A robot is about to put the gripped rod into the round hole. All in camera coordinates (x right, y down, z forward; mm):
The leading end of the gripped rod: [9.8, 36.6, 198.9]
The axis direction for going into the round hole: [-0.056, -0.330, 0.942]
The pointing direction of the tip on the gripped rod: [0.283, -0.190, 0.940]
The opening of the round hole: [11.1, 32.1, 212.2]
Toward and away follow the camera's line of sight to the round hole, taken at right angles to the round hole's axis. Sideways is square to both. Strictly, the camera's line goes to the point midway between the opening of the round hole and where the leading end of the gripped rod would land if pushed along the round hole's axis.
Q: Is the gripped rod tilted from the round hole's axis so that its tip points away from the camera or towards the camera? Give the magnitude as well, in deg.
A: away, 12°

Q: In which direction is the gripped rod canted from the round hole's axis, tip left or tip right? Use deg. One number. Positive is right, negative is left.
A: 18

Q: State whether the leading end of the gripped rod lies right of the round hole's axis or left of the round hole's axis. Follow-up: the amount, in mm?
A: left, 2 mm
